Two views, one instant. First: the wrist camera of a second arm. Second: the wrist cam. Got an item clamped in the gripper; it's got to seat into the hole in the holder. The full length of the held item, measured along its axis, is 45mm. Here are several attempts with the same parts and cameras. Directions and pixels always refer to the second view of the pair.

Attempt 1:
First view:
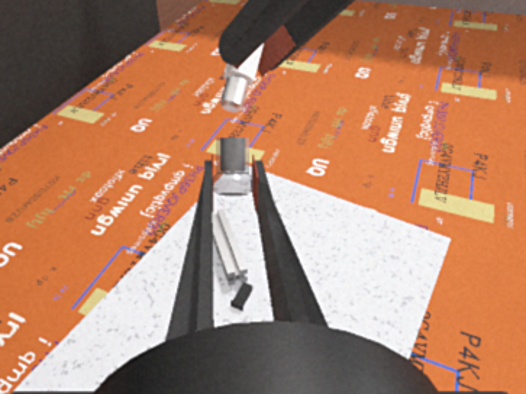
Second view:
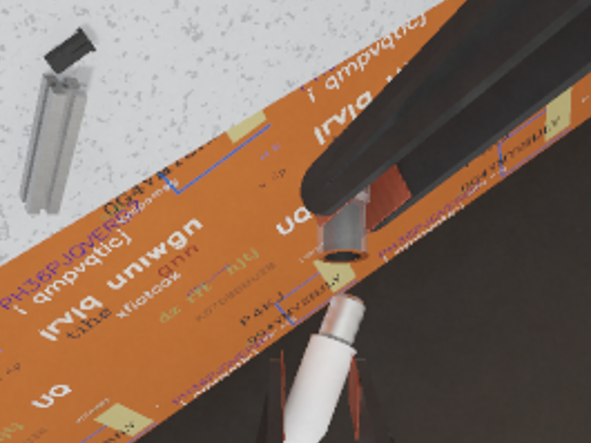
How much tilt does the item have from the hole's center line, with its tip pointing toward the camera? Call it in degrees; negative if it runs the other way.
-2.2

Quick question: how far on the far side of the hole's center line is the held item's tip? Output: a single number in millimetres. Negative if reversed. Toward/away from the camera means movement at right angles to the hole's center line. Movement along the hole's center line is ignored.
0

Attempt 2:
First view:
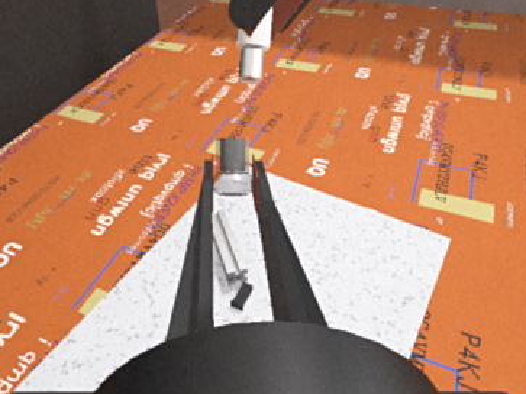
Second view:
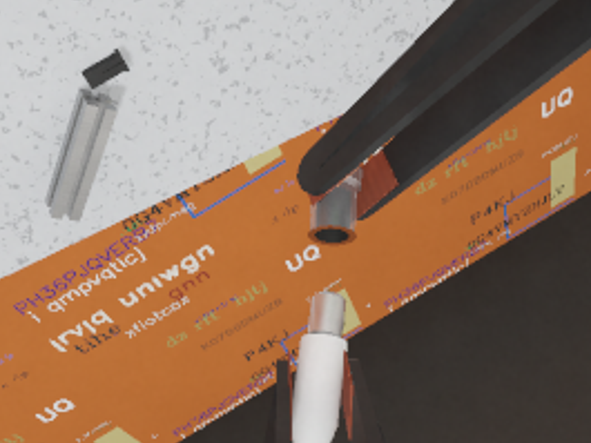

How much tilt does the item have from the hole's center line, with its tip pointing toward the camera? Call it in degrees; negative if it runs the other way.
-3.0

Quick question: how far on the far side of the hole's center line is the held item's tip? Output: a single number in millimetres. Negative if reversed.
-9

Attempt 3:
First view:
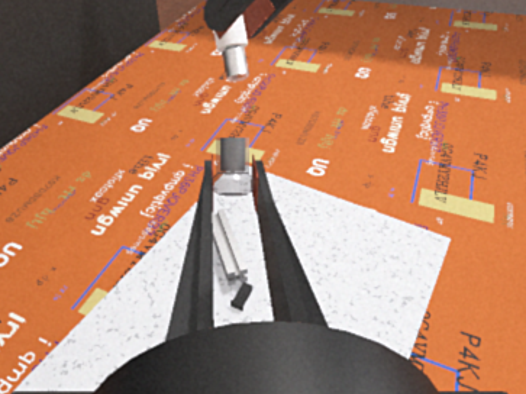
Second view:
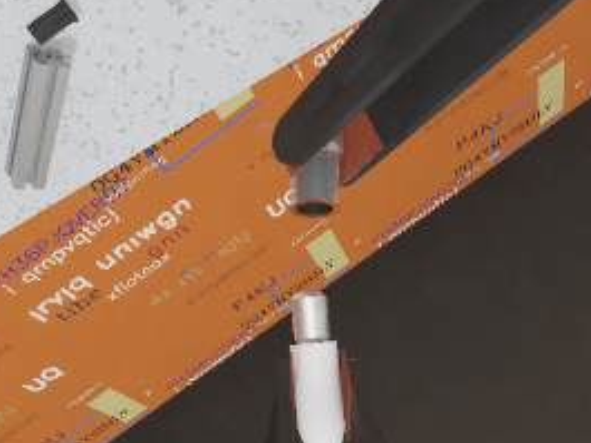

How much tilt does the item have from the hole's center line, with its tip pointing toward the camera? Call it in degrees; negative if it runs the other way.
9.5

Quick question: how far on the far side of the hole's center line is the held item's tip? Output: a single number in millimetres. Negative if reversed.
-1
